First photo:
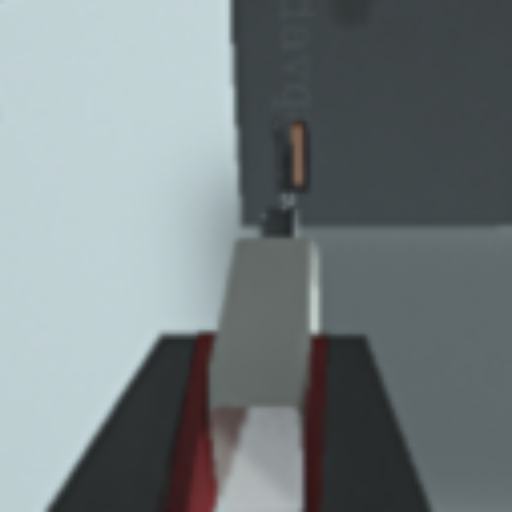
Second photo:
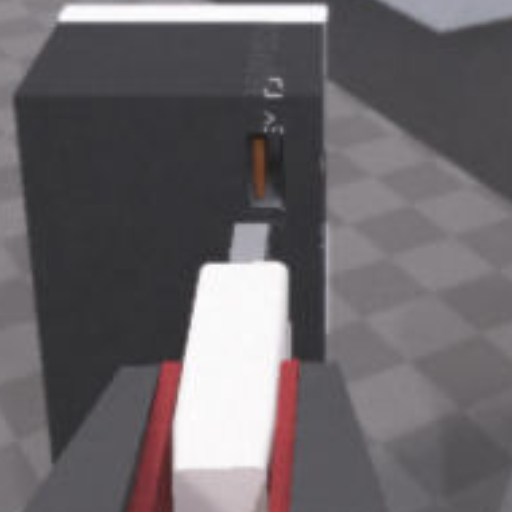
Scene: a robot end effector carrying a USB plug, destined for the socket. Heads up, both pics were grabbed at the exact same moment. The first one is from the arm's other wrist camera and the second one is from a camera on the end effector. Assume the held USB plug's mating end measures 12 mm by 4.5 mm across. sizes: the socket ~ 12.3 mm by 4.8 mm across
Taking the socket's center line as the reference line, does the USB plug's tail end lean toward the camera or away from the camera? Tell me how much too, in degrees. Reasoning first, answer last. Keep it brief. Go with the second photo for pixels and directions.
If it were straight, the USB plug would be seen about 31° from end-on
It's seen about 34° from end-on
Its tail end leans 34 - 31 = 3° away from the camera, so its leading end points toward the camera
=> away, 3 degrees
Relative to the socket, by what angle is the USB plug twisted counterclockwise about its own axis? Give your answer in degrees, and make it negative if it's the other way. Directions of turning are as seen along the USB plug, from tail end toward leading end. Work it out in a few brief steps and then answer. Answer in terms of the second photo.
Across its leading end, its midline runs from x=235, y=262 to x=270, y=261
Matched to the socket, that would run from x=235, y=262 to x=270, y=261
So it's rolled about 0°
=> 0
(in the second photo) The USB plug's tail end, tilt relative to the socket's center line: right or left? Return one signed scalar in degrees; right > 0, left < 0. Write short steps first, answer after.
Leading end at x=253, y=262
30 mm back along its center line: x=234, y=415
If it were straight, that would be at x=234, y=406
The difference has a component of 1.5 px right
At about 9.22 px/mm, that's 1.5 / 9.22 = 0.2 mm
Its tail end leans asin(0.2 / 30) = 0° that way
=> 0
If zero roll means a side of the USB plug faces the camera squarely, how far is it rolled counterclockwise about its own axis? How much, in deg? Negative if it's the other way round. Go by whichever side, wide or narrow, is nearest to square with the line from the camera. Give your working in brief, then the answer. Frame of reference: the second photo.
Across its leading end, its midline runs from x=235, y=262 to x=270, y=261
Square to the camera, that would run from x=235, y=260 to x=270, y=263
So it's rolled about 7° counterclockwise
=> 7
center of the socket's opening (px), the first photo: x=291, y=157
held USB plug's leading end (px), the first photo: x=282, y=245
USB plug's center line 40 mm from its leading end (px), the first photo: x=261, y=426
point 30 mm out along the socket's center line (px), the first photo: x=280, y=262
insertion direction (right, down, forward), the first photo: [-0.08, -0.37, 0.92]
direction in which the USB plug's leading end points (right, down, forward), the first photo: [-0.09, -0.33, 0.94]
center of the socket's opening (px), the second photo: x=265, y=171
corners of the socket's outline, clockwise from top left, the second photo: x=247, y=134, x=280, y=134, x=281, y=207, x=250, y=207
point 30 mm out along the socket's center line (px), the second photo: x=251, y=278
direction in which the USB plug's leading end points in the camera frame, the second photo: [-0.08, -0.41, 0.91]
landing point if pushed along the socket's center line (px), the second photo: x=264, y=171
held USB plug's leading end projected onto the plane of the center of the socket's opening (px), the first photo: x=292, y=157
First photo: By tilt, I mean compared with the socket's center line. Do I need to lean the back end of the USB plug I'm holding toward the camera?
No.
